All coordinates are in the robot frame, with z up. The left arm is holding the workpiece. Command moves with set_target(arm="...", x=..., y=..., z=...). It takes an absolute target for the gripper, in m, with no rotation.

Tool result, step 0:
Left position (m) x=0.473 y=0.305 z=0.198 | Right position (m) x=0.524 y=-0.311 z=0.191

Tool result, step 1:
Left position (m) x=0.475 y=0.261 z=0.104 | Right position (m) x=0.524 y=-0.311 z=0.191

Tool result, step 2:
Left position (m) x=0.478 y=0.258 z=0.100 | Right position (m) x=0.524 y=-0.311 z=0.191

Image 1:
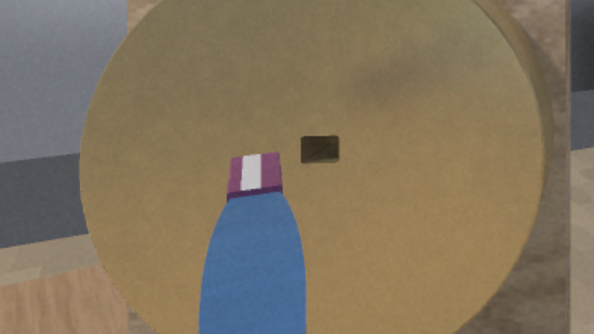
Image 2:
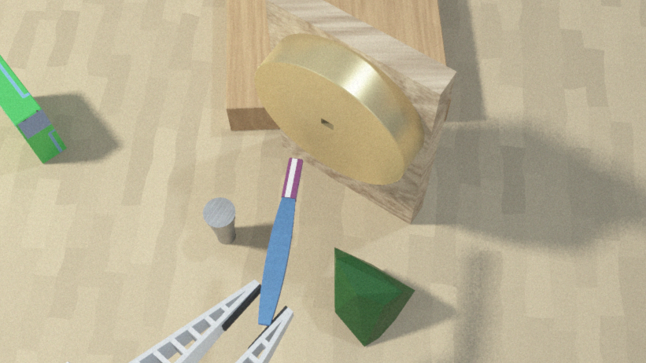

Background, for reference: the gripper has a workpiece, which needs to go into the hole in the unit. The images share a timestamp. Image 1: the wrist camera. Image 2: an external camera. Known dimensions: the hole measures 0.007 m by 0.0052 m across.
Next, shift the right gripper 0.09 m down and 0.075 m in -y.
set_target(arm="right", x=0.524, y=-0.386, z=0.101)
